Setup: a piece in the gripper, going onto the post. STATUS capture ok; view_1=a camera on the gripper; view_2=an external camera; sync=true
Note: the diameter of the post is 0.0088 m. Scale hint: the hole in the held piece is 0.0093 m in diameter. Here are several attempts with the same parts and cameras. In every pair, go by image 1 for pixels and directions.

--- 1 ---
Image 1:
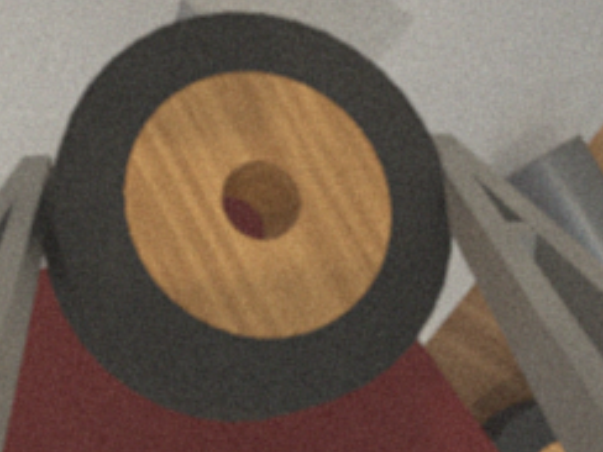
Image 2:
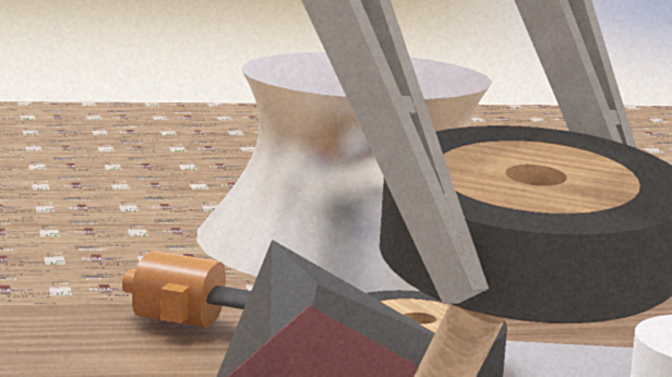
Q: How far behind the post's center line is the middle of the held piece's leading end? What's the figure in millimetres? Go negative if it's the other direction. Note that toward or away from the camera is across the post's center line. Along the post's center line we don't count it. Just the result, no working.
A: 4

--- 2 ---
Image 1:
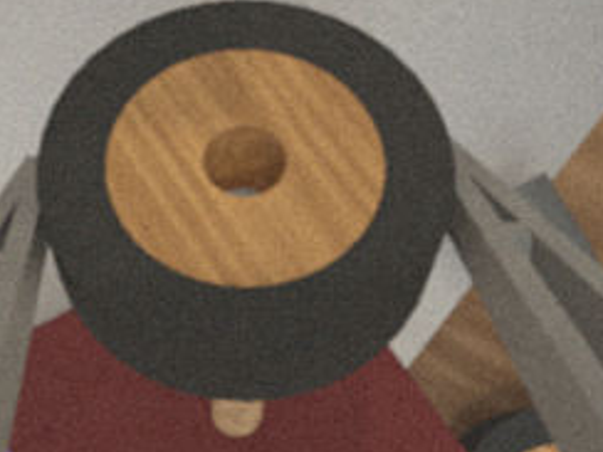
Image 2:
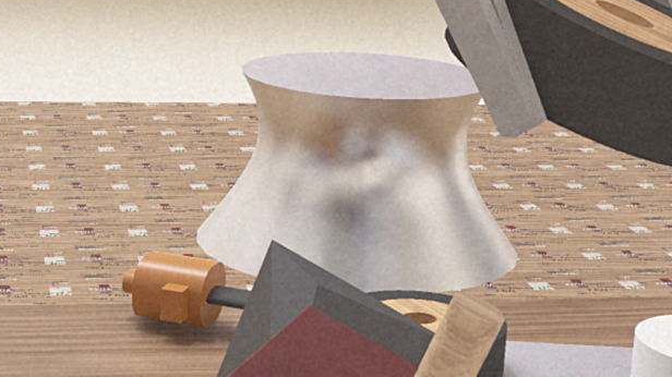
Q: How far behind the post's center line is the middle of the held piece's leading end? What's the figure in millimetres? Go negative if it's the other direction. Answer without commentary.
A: 0
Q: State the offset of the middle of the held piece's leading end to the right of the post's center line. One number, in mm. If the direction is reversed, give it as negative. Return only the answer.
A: 0
